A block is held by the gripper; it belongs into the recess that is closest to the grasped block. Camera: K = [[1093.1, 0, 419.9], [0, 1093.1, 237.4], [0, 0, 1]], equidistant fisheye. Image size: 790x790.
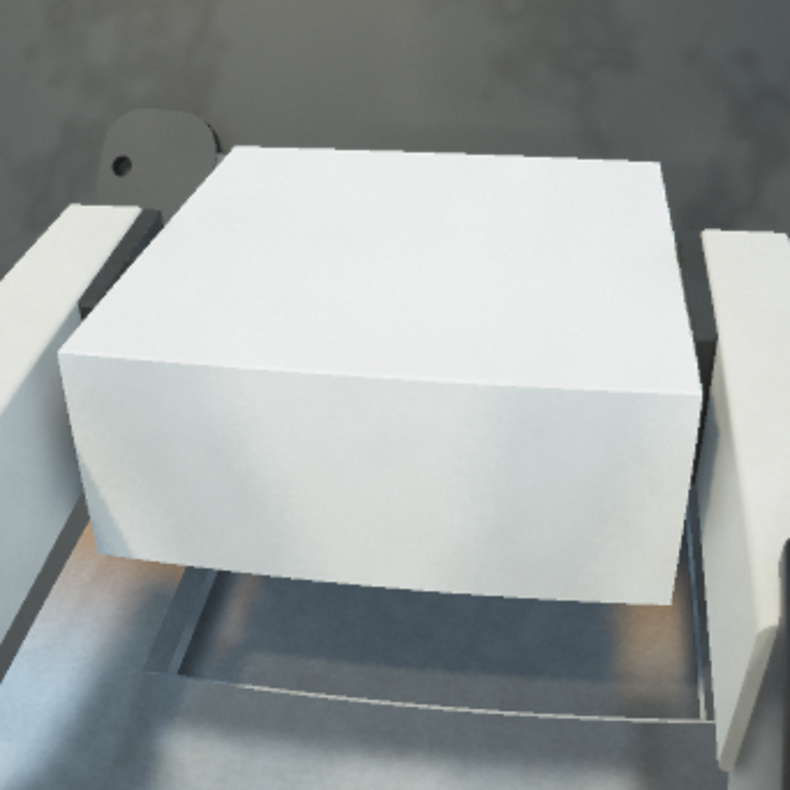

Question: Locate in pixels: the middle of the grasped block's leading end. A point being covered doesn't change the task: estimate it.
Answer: (414, 427)

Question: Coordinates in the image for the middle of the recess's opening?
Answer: (459, 513)

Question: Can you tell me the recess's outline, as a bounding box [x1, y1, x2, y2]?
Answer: [163, 369, 708, 708]

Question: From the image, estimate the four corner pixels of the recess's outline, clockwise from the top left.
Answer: (285, 369), (679, 391), (708, 708), (163, 661)

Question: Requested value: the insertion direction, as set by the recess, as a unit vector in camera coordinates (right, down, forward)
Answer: [0.02, 0.89, 0.45]

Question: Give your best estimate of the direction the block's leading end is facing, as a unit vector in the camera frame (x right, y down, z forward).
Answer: [0.01, 0.92, 0.40]

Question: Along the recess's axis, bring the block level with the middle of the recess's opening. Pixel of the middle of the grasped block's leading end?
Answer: (416, 508)

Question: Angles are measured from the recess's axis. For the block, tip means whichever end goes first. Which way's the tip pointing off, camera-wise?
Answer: Toward the camera.

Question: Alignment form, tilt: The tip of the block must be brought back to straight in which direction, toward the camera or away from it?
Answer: The tip must be brought back 3° away from the camera.

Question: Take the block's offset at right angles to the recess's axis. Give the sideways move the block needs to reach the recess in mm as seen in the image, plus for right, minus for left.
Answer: +5 mm

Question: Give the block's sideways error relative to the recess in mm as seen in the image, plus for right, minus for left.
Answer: -5 mm

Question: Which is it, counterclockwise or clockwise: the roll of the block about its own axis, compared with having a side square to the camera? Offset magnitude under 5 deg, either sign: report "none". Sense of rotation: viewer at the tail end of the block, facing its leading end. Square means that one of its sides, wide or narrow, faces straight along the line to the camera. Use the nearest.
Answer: Clockwise

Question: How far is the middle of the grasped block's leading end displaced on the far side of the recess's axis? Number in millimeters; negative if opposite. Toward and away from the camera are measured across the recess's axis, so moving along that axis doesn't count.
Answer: 1

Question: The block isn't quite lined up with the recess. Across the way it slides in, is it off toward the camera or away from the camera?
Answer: away

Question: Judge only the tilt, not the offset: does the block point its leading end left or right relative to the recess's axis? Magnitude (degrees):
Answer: Left, 1 deg
